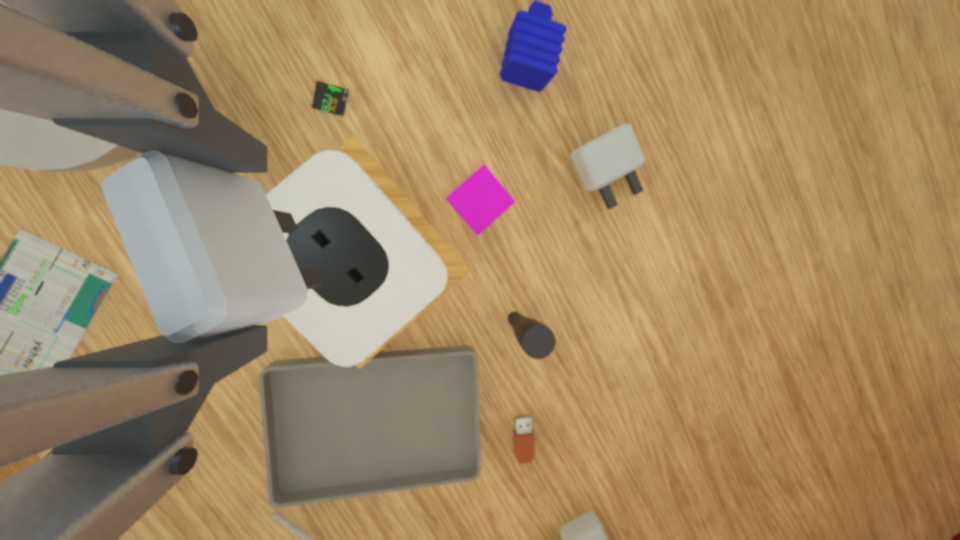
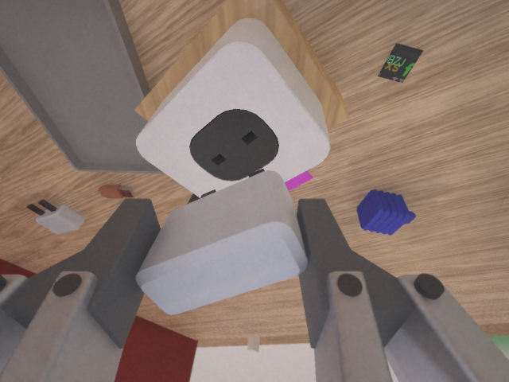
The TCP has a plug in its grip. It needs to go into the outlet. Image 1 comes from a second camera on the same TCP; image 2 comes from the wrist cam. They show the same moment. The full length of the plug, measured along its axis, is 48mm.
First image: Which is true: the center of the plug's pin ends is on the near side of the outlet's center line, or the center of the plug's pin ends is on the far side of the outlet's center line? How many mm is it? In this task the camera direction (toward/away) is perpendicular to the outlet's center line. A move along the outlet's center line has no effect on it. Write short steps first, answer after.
The first image: tip at (303, 250), outlet at (338, 257)
The second image: tip at (233, 185), outlet at (233, 149)
Let g be the gap along the axis, d the offset away from the first image's camera, and s the offset downward in the first image
s ≈ -5.7 mm
In the first image it looks 10.5 mm out along the axis: 0.25 g + 0.96 d + 0.07 s = 10.5
In the second image it looks 13.9 mm out along the axis: 0.62 g - 0.7 d + 0.36 s = 13.9
Solving: g = 29.8 mm, d = 3.6 mm
Answer: far side, 3.6 mm

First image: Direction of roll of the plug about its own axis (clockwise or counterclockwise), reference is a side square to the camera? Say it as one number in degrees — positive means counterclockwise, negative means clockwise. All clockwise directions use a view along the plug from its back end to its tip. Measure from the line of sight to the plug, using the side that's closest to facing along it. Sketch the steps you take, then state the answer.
Across its tip, its midline runs from (287, 215) to (318, 286)
Square to the camera, that would run from (304, 211) to (302, 289)
So it's rolled about 27° counterclockwise
Answer: 27

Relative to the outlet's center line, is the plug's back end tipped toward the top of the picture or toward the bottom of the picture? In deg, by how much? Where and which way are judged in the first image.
up, 8 degrees

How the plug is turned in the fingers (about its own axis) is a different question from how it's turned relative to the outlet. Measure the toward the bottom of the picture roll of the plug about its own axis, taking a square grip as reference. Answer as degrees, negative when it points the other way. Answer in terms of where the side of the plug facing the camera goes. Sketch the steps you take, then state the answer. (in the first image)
Across its tip, its midline runs from (287, 215) to (318, 286)
Square in the fingers, that would run from (302, 211) to (303, 289)
So it's rolled about 26° toward the top of the picture
Answer: -26

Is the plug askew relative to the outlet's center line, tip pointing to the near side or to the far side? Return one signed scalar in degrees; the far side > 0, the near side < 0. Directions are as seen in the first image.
-16

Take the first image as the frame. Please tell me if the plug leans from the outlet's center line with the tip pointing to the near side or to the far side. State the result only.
near side

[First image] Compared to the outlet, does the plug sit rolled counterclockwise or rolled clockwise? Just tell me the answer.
clockwise

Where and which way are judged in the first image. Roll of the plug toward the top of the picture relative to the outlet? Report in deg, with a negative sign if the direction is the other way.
-15
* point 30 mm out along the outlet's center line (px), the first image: (316, 263)
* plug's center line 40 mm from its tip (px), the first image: (191, 247)
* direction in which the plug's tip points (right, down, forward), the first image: [0.14, -0.01, 0.99]
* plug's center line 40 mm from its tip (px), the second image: (222, 255)
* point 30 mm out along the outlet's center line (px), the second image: (223, 192)
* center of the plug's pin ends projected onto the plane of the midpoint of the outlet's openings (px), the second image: (242, 142)
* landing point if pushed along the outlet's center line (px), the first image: (327, 247)

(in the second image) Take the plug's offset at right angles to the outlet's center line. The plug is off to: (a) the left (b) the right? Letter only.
b

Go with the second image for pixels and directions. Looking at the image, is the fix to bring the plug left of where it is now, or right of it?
The fix is to bring it left.
